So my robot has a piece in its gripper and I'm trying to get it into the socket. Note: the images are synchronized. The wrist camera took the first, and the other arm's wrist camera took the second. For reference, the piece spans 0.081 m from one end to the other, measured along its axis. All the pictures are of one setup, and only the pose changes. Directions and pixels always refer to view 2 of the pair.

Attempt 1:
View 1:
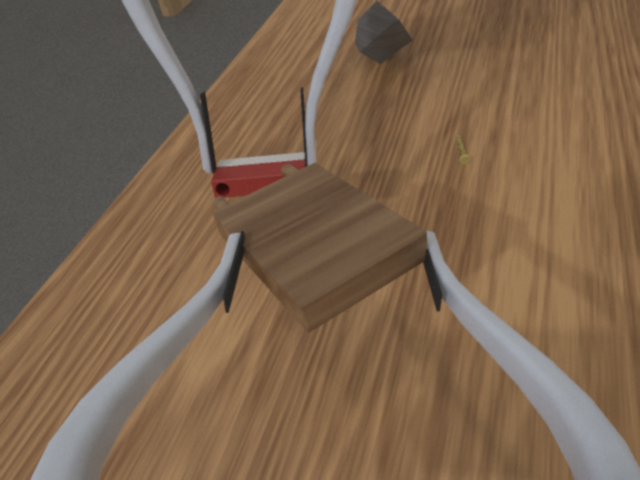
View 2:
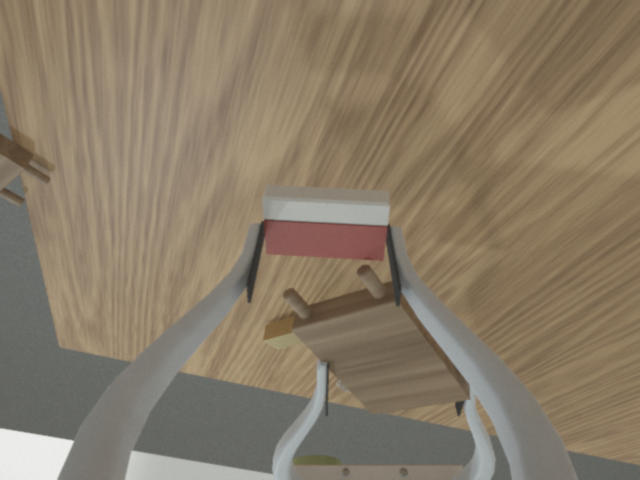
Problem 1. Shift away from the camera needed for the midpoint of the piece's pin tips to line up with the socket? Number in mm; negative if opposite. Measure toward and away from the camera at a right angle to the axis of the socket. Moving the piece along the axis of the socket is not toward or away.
5
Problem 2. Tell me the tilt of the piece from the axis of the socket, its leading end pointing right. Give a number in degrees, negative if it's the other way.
-33
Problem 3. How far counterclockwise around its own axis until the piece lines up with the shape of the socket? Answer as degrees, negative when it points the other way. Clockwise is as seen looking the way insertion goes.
-7

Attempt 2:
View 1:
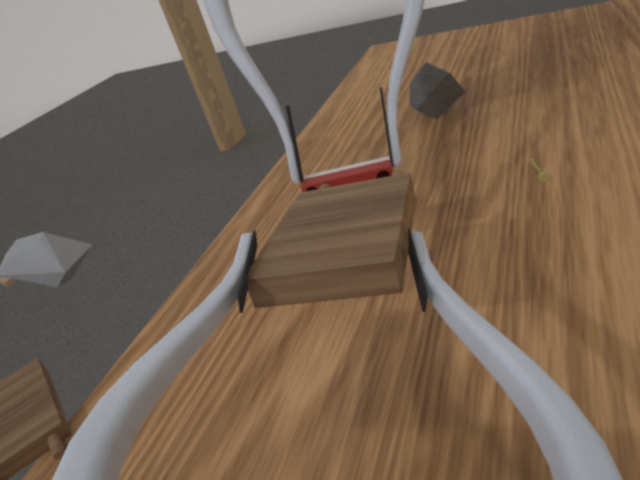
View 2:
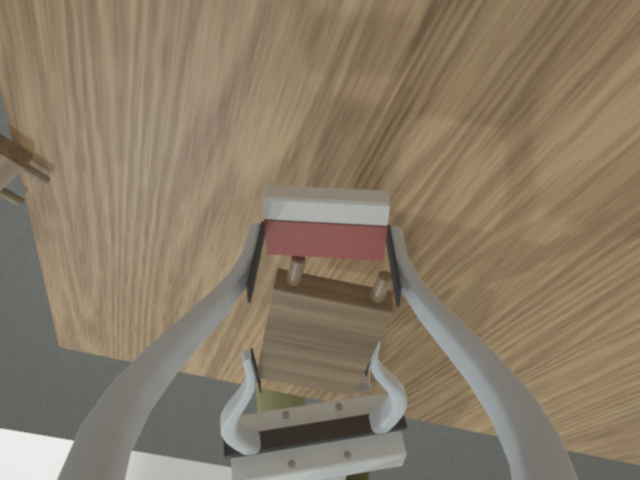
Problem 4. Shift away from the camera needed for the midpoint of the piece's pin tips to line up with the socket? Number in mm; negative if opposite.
1
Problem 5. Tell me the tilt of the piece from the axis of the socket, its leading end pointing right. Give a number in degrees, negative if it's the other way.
11
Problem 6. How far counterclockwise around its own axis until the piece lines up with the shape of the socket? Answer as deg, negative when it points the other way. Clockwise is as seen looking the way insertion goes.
-1

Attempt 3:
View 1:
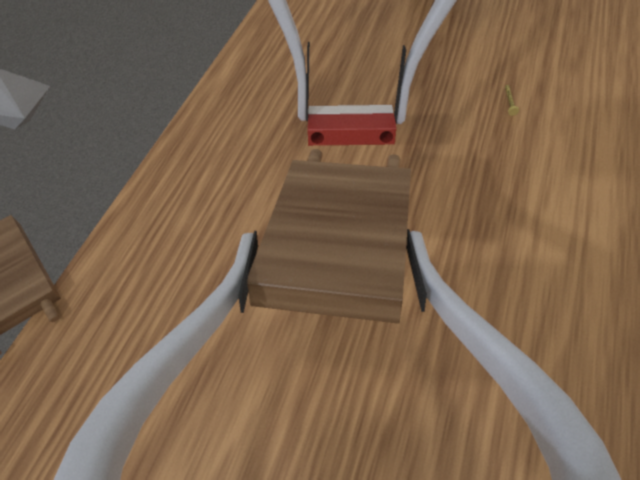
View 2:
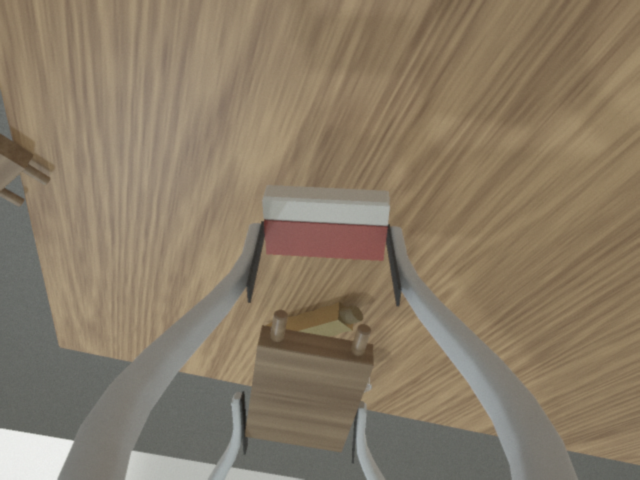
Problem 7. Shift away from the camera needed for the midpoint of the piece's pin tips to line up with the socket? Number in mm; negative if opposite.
8
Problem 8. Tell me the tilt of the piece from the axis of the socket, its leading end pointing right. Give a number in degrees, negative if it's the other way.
9
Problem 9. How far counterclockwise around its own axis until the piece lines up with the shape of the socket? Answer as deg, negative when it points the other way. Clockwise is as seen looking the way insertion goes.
0

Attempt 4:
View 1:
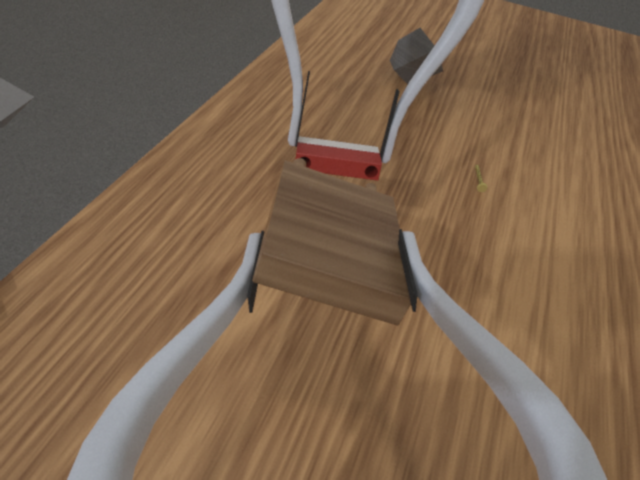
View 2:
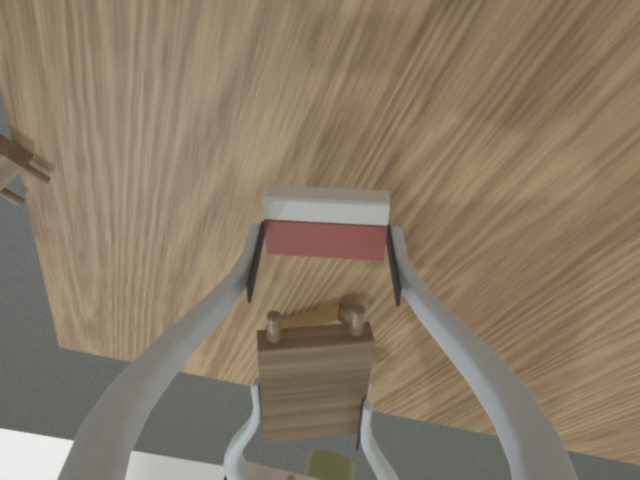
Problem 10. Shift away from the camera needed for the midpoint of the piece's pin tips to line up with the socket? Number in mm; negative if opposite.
6
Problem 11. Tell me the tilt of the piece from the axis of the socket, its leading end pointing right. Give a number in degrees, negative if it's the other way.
1
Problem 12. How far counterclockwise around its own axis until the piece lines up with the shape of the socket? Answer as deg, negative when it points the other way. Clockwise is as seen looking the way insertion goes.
12

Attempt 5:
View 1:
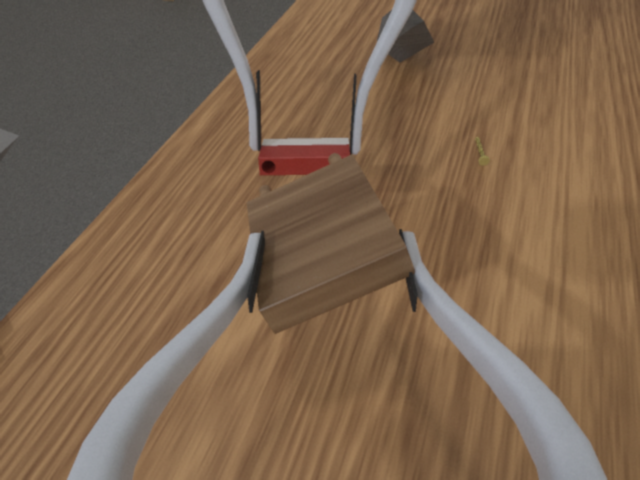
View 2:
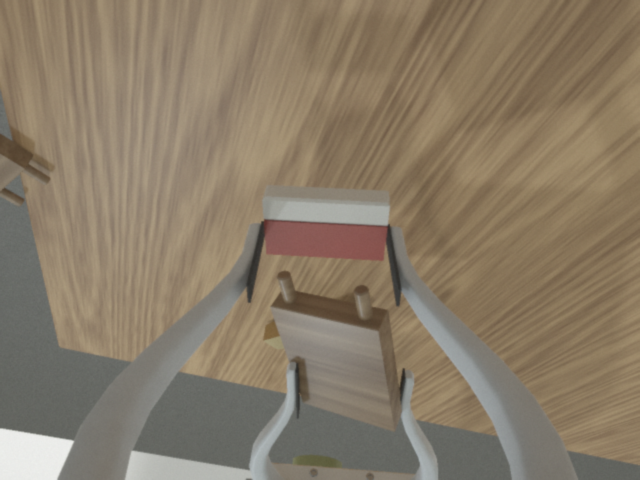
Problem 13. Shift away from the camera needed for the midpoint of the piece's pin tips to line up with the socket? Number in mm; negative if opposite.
2
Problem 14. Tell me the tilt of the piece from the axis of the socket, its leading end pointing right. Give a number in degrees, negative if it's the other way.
-11
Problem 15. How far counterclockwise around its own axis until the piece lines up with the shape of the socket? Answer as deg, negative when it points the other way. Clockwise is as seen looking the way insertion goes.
-21
